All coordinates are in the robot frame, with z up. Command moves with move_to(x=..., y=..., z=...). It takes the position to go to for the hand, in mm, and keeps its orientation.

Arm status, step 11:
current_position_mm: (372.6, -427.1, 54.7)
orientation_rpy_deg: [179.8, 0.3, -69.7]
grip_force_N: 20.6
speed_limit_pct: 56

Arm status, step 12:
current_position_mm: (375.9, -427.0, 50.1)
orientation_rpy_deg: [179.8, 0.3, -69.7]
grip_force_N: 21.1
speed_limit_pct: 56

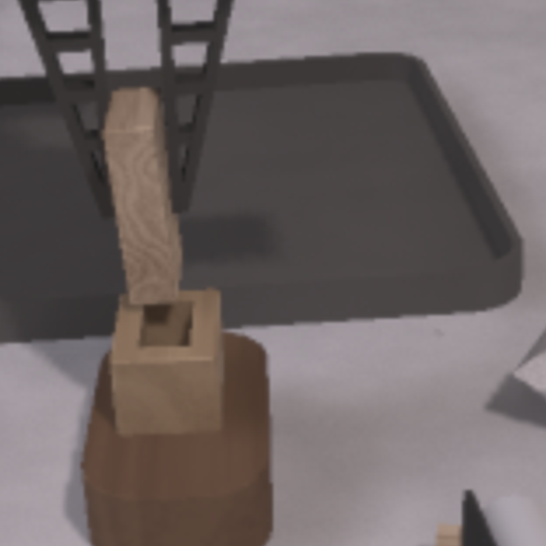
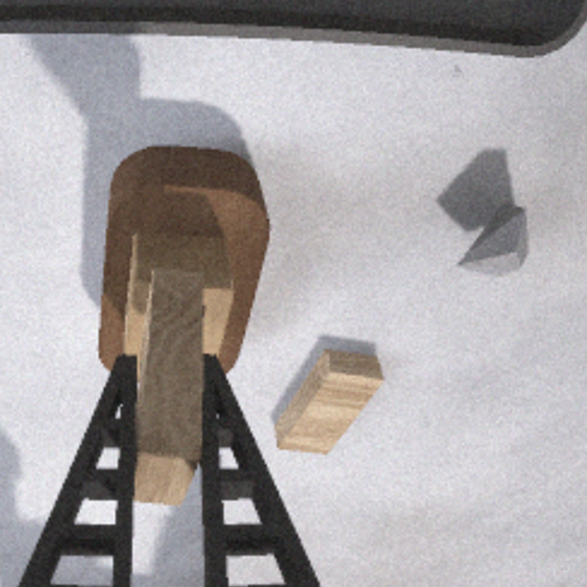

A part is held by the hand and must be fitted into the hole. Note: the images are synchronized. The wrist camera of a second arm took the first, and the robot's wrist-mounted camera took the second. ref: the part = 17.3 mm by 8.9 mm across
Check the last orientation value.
[179.8, 0.3, -69.7]
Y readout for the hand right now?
-427.0
